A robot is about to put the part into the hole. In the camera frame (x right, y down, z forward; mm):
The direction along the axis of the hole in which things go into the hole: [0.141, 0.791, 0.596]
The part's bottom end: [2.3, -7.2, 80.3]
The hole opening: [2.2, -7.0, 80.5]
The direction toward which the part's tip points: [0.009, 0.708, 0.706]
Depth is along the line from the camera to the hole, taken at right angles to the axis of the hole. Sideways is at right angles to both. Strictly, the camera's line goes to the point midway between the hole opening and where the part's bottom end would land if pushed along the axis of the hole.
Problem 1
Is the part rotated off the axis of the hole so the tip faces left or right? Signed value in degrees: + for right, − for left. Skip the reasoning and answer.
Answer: -7
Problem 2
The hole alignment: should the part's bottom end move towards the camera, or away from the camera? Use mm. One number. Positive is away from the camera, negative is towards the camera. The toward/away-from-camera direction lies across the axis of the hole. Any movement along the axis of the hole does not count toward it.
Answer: 0.0
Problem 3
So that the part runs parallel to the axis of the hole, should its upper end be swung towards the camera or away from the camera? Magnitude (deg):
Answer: 8° away
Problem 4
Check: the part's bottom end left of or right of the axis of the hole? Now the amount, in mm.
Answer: 0.1 mm right
